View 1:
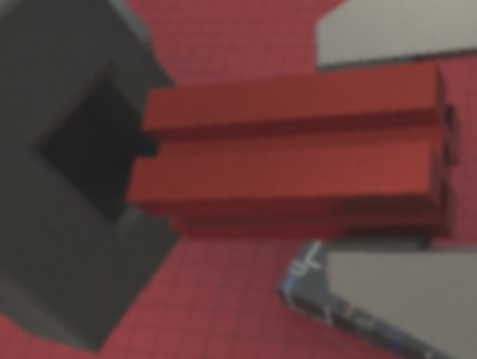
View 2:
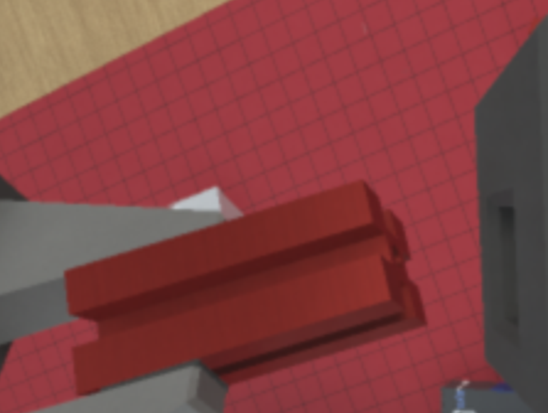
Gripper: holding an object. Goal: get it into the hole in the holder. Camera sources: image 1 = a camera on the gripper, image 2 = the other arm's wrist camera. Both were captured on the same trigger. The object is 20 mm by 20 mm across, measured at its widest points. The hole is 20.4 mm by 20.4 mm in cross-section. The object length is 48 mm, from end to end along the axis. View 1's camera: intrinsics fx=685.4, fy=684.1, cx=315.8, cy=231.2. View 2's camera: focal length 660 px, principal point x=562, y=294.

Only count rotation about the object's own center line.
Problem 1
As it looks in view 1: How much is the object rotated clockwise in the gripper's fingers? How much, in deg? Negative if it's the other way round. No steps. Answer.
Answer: 26

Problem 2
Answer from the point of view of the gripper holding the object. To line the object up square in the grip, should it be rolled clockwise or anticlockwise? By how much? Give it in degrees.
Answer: anticlockwise, 26 deg

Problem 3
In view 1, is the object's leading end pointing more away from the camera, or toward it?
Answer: away

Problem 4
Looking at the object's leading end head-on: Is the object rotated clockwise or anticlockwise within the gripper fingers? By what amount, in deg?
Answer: anticlockwise, 26 deg
